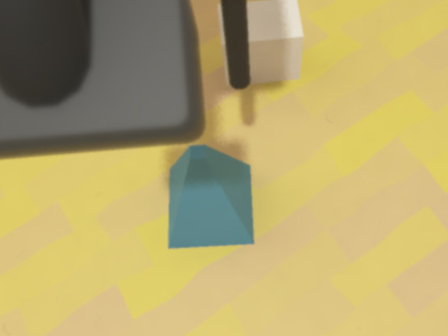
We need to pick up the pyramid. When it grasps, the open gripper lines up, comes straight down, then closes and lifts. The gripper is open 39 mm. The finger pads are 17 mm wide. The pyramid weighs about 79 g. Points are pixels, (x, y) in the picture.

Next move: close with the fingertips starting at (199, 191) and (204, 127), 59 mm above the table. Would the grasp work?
Yes.
